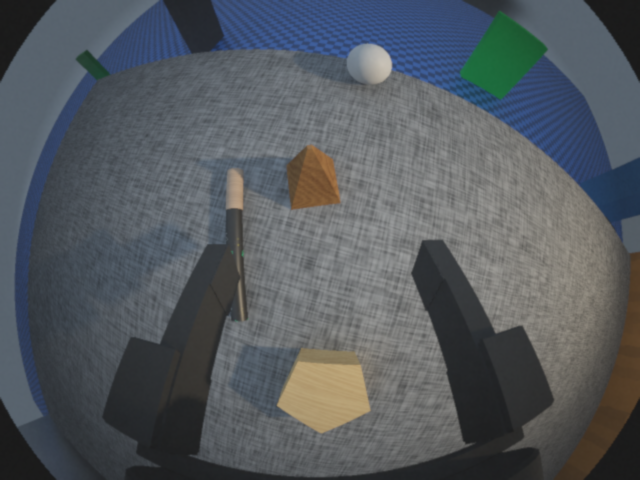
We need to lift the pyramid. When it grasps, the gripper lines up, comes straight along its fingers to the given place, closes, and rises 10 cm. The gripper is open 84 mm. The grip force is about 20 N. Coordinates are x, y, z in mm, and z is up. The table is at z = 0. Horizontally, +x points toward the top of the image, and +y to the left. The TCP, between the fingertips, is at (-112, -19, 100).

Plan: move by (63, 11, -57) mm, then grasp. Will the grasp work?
No.

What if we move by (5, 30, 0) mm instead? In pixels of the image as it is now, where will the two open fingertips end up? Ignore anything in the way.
(182, 250) and (353, 248)

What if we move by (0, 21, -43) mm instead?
(230, 263) and (358, 261)

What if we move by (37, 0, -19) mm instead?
(251, 197) and (398, 194)

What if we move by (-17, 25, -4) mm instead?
(193, 294) and (363, 296)

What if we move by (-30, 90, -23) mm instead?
(137, 299) and (240, 312)

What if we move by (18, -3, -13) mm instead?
(250, 228) and (408, 226)

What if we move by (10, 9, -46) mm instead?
(248, 248) and (374, 246)
